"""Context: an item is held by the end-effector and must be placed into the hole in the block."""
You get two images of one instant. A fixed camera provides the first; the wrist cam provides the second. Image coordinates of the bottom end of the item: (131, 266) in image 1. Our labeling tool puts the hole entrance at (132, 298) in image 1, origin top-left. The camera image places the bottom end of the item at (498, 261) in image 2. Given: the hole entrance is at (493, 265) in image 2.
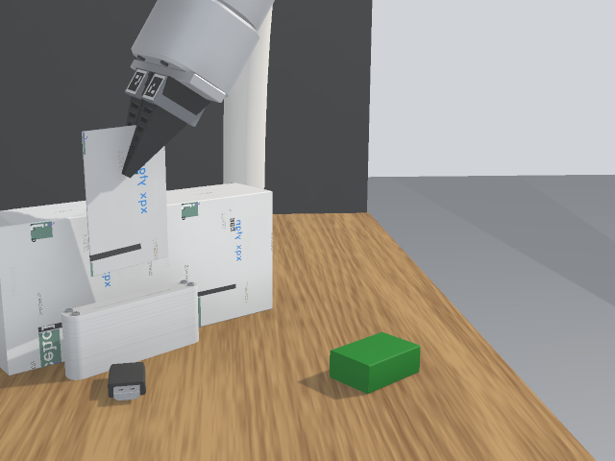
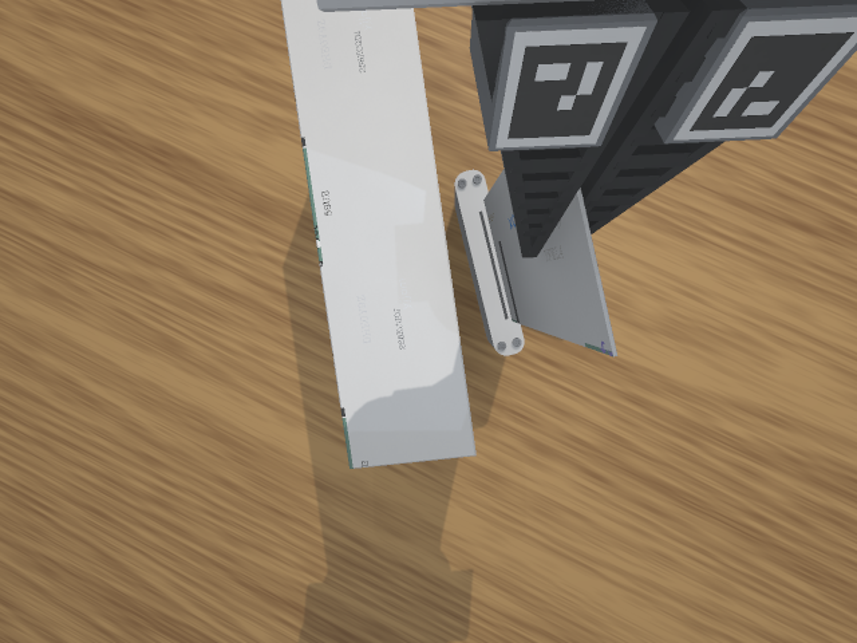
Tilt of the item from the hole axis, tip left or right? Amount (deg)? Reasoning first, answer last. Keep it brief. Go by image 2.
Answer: Tip at (498, 261)
50 mm back along its center line: (533, 247)
If it were straight, that would be at (519, 243)
The difference has a component of 14.0 px right
At about 3.42 px/mm, that's 14.0 / 3.42 = 4.1 mm
Its tail end leans asin(4.1 / 50) = 5° that way, so its tip points left
Answer: 5° left
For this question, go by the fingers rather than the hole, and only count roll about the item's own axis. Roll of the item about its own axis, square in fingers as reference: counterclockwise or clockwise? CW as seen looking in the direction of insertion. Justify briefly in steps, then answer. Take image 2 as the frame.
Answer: Across its tip, its midline runs from (485, 203) to (512, 317)
Square in the fingers, that would run from (496, 201) to (500, 319)
So it's rolled about 11° counterclockwise
Answer: counterclockwise
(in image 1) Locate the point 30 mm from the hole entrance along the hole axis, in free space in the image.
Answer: (130, 251)
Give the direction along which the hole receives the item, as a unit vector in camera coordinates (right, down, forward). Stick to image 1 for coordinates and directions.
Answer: [-0.01, 0.98, 0.22]
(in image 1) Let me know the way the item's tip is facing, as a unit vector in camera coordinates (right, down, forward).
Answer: [-0.03, 0.95, 0.30]
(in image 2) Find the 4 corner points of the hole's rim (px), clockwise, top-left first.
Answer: (479, 213), (482, 212), (508, 317), (504, 318)
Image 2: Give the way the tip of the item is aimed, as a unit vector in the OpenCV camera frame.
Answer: [0.00, -0.06, 1.00]
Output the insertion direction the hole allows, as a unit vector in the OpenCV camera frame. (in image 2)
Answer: [0.08, -0.03, 1.00]
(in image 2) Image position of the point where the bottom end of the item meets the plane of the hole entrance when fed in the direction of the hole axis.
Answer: (493, 265)
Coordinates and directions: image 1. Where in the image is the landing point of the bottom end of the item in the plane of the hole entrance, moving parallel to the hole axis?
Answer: (132, 298)
